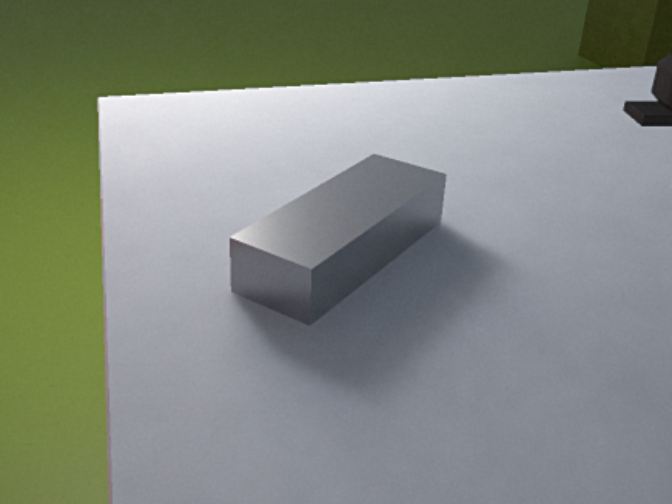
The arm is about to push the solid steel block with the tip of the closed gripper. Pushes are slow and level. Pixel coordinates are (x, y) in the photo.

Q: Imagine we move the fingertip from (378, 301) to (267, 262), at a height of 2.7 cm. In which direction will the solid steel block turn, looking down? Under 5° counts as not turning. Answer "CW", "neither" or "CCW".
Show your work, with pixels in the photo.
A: In the photo, it goes mostly left.
The center of mass is at (345, 229). Projected to the push's height, it's at (346, 220).
The push's line passes below the center of mass.
Pushing left, below the center of mass, turns it clockwise.
Answer: CW
